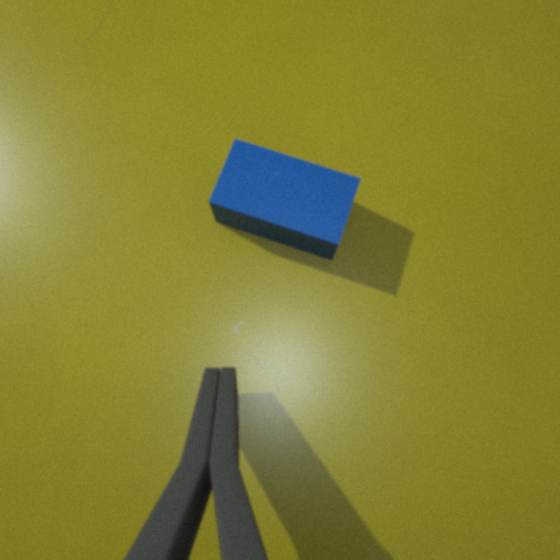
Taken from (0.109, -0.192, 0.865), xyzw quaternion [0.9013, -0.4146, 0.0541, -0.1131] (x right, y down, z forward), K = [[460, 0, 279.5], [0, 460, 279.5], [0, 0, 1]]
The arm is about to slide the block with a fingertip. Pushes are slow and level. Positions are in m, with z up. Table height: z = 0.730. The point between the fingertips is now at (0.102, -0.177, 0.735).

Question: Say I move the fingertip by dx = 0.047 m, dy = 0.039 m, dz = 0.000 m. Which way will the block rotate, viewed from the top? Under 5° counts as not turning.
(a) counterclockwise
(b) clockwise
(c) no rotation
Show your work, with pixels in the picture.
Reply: The push goes from (221, 382) to (229, 179).
In the picture, it goes mostly up.
The center of mass is at (284, 201).
The push's line passes left of the center of mass.
Pushing up, left of the center of mass, turns it clockwise.
Answer: b

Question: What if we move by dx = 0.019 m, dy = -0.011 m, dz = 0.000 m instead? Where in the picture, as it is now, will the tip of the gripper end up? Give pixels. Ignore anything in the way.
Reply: (296, 357)
